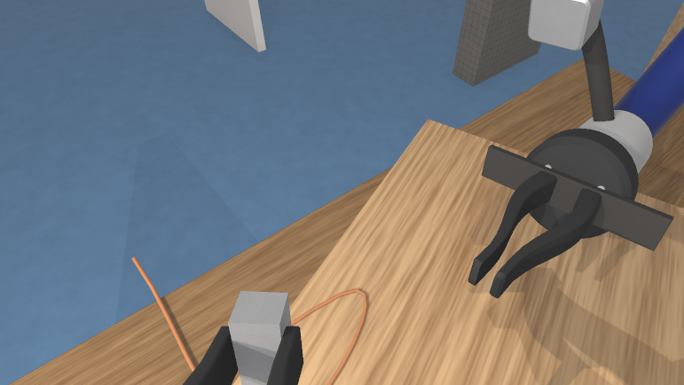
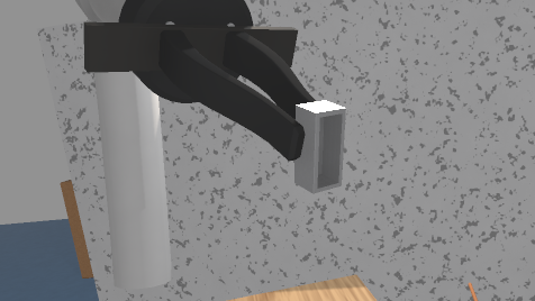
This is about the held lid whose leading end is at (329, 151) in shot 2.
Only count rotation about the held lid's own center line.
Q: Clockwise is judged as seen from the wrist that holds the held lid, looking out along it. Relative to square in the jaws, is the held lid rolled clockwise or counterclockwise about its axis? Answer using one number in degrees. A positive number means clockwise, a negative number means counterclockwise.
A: 4

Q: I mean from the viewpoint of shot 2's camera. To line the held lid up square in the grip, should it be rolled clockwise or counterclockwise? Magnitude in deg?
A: 4 deg clockwise

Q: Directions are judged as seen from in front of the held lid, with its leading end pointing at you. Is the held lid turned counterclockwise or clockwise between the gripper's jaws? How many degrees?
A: 4 deg counterclockwise

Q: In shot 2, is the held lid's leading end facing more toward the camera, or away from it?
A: Toward

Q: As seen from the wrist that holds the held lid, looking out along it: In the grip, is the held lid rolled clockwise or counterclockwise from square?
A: Clockwise
